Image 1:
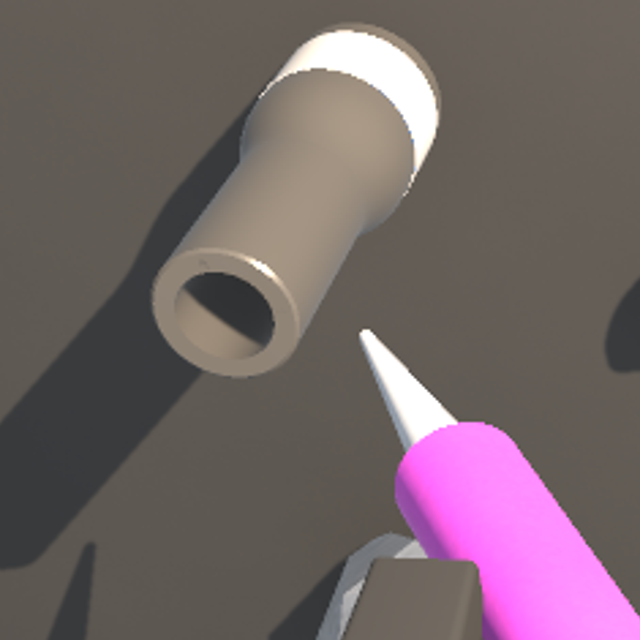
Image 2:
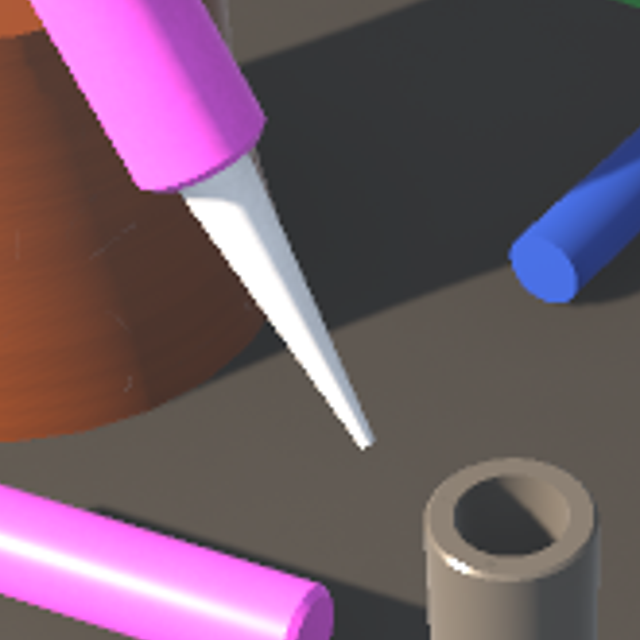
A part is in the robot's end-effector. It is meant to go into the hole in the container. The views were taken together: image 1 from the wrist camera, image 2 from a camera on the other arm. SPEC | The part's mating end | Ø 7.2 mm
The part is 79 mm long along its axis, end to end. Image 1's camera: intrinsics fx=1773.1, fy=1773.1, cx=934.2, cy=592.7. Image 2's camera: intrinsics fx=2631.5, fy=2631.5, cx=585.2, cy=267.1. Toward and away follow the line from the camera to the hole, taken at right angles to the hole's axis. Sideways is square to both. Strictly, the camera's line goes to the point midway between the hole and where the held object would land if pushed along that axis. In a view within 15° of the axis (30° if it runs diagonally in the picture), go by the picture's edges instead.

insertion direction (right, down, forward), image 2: [0.00, 0.78, 0.63]

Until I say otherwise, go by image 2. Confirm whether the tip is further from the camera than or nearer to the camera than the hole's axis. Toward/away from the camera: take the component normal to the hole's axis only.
further

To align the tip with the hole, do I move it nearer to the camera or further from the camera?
nearer
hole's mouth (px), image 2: (511, 515)
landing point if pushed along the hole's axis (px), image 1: (369, 328)
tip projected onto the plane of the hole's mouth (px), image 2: (368, 457)
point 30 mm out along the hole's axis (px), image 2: (505, 255)
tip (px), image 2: (367, 442)

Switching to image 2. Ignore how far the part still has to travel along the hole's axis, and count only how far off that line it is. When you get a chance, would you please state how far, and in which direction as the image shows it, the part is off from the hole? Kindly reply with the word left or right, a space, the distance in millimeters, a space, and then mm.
left 12.8 mm
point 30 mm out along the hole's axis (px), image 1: (132, 459)
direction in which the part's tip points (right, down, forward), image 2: [0.42, 0.82, 0.39]
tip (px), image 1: (365, 336)

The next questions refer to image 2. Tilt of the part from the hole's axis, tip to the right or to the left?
right

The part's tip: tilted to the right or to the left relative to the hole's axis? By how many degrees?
24° right
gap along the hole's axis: 1.8 mm
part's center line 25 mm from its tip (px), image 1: (436, 445)
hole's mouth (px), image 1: (224, 316)
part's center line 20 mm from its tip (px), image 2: (265, 263)

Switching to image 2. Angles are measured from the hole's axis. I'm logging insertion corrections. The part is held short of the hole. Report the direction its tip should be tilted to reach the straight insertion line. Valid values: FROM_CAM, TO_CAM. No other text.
FROM_CAM
